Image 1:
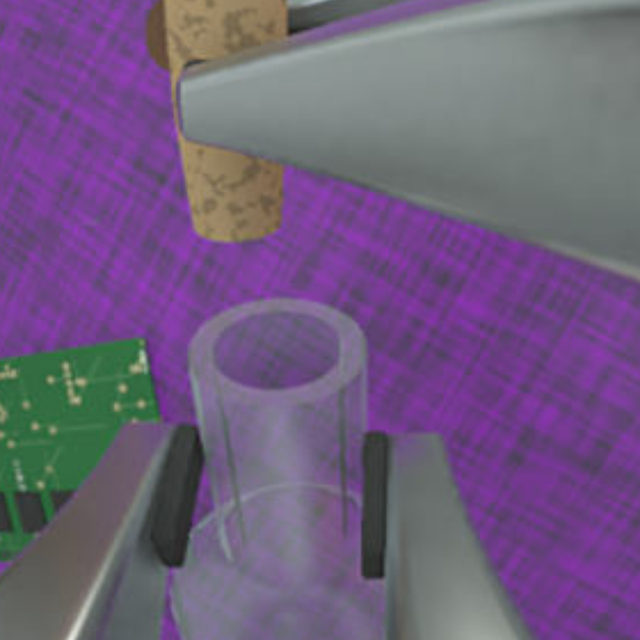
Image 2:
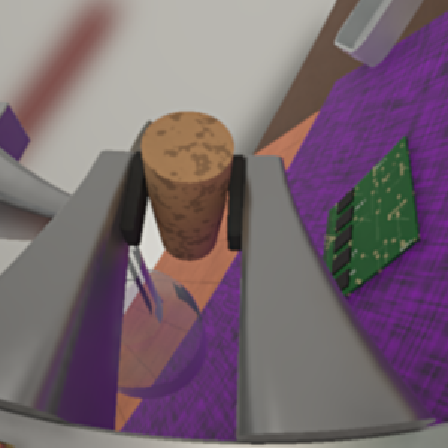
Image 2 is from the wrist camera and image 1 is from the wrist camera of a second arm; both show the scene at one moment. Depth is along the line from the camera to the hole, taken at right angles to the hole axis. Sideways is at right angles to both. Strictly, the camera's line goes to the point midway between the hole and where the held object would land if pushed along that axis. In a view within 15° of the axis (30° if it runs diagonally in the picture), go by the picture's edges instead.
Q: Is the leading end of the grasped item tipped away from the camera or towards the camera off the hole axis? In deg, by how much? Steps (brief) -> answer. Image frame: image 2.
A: Leading end at (188, 236)
20 mm back along its center line: (188, 180)
If it were straight, that would be at (177, 179)
The difference has a component of 3.9 px towards the camera
At about 4.86 px/mm, that's 3.9 / 4.86 = 0.8 mm
Its rear end leans asin(0.8 / 20) = 2° that way, so its leading end points away from the camera
=> 2° away
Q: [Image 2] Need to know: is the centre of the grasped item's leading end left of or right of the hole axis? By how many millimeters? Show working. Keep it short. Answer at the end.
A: Leading end at (188, 236), hole at (96, 260)
Gap along the axis ≈ 4.8 mm
Pushed straight in, it lands at (191, 247)
Its miss has a component of 93.3 px right
Scale that way ≈ 4.8 px/mm
Offset = 93.3 / 4.8 = 19.4 mm
=> 19.4 mm right
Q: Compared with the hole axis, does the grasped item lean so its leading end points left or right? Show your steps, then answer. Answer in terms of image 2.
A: Leading end at (188, 236)
20 mm back along its center line: (188, 180)
If it were straight, that would be at (177, 179)
The difference has a component of 9.7 px right
At about 5.9 px/mm, that's 9.7 / 5.9 = 1.6 mm
Its rear end leans asin(1.6 / 20) = 5° that way, so its leading end points left
=> Left
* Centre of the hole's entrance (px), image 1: (277, 347)
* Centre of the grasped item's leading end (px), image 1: (238, 224)
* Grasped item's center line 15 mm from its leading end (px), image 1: (230, 106)
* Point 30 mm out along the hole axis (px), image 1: (259, 70)
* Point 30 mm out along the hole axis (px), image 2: (53, 176)
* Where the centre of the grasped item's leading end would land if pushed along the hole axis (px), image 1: (240, 257)
